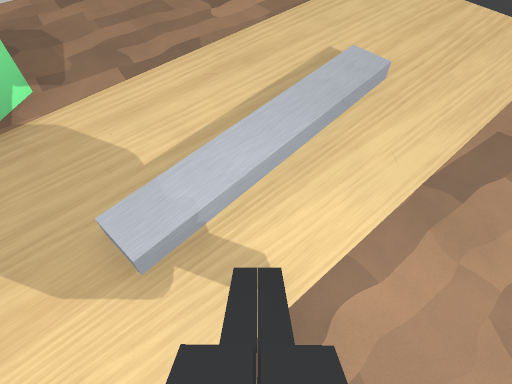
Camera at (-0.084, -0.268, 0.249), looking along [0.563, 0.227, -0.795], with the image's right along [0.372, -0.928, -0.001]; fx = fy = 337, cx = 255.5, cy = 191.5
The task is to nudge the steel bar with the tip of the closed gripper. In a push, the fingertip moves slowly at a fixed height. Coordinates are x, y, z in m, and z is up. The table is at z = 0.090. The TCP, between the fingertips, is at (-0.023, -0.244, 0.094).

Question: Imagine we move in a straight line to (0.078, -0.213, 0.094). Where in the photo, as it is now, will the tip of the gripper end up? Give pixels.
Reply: (270, 129)

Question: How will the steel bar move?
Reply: It slides, and turns clockwise by about 15° (seen from above).

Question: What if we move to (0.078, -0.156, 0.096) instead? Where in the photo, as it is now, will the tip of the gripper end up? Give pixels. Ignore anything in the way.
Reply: (194, 107)

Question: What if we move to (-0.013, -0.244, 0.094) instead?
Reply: (264, 260)
